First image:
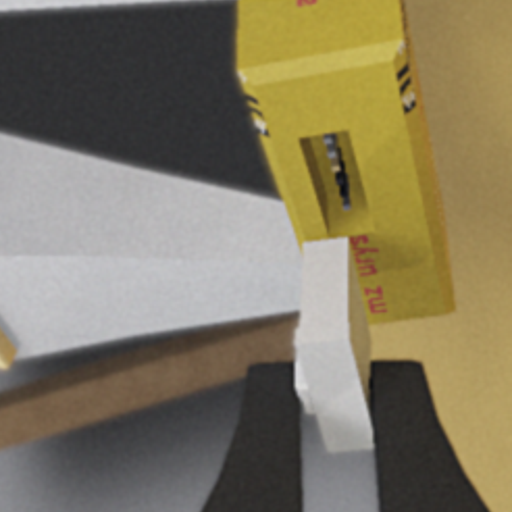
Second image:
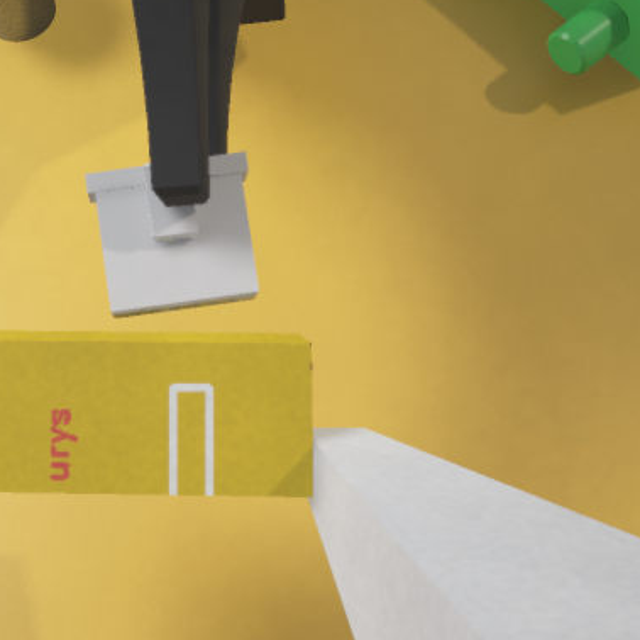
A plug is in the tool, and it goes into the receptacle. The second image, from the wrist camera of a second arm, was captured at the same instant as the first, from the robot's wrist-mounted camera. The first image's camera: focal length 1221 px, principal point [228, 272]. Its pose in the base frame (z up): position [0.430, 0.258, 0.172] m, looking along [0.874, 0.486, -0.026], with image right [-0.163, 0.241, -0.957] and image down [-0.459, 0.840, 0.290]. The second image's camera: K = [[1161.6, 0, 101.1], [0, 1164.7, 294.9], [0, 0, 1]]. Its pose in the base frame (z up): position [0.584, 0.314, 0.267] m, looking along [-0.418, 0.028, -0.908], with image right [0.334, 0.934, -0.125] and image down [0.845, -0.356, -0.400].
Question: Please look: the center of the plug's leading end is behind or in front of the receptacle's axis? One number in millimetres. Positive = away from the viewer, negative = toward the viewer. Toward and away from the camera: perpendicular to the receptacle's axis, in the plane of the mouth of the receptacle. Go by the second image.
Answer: -2.7
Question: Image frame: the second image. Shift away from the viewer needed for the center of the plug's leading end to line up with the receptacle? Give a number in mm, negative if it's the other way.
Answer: +2.7
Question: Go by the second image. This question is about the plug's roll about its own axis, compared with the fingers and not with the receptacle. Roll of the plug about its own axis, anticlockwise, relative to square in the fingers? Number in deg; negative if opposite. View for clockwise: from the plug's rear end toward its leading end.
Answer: +11
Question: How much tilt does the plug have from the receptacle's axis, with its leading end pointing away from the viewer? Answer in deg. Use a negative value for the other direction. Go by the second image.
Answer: +1
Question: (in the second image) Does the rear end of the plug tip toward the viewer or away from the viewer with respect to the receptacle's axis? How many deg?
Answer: 1° toward
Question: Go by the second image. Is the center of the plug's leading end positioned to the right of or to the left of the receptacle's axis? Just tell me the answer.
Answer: right
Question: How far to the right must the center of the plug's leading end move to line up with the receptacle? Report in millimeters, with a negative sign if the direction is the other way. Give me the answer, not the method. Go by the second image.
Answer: -12.7
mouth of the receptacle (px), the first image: [338, 186]
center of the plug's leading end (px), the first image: [338, 290]
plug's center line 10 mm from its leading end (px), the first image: [337, 362]
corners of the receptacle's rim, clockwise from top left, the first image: [297, 138], [348, 129], [375, 231], [329, 238]
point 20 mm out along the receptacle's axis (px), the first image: [347, 359]
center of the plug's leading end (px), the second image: [184, 307]
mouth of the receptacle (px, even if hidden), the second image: [61, 336]
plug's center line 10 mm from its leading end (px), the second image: [171, 211]
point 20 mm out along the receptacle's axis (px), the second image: [65, 150]
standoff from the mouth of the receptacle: 2.9 mm
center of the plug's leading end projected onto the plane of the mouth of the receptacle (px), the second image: [184, 334]
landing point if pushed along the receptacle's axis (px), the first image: [337, 268]
